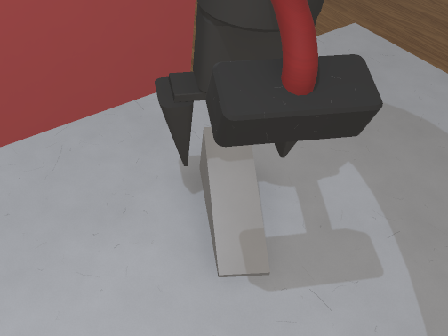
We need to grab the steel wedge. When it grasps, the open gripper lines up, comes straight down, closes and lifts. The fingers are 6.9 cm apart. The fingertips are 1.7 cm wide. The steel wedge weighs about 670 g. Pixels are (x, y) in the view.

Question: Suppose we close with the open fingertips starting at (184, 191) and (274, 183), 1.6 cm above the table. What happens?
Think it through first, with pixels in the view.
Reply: Way in: clear.
The fingers overlap it by 1.7 cm from their tips.
Width at the pads: 3.5 cm
Once gripped, the pads press on it head-on.
Weight: about 670 g
Center of mass: (229, 187), 0.0 cm horizontally from the middle of where it's gripped
The pads can hold that.
Answer: It's held firmly, and lifts cleanly.
